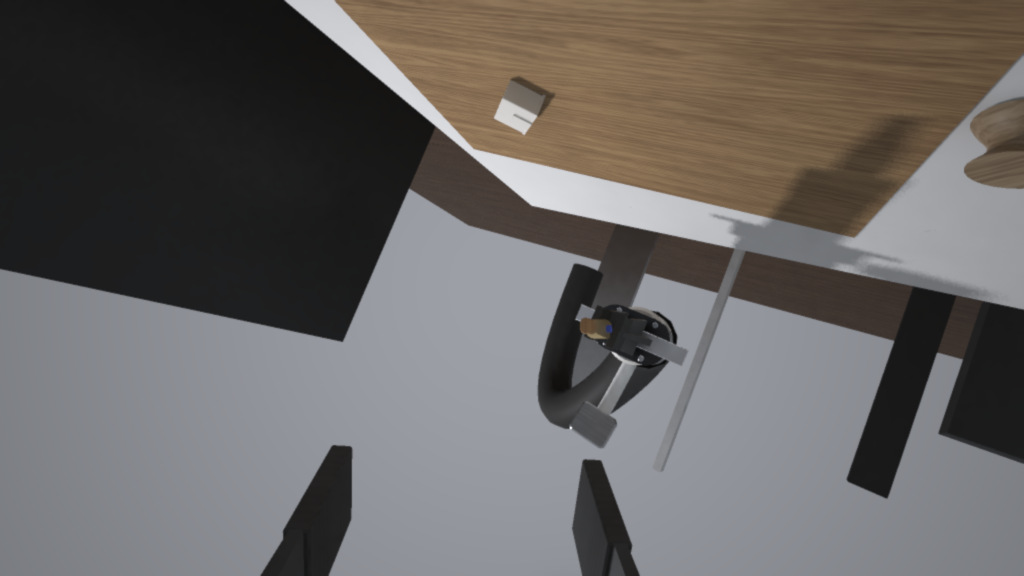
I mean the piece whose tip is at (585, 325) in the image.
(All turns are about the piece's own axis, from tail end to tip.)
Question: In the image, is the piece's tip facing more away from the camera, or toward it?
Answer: toward

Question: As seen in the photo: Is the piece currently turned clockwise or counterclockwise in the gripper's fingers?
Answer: counterclockwise
